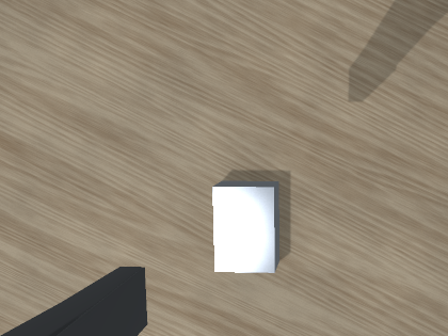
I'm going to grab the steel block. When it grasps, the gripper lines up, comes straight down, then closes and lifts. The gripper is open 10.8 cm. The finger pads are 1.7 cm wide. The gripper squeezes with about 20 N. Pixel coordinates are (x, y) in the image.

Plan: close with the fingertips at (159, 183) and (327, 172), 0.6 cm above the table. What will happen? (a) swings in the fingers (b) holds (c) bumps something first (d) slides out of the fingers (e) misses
b
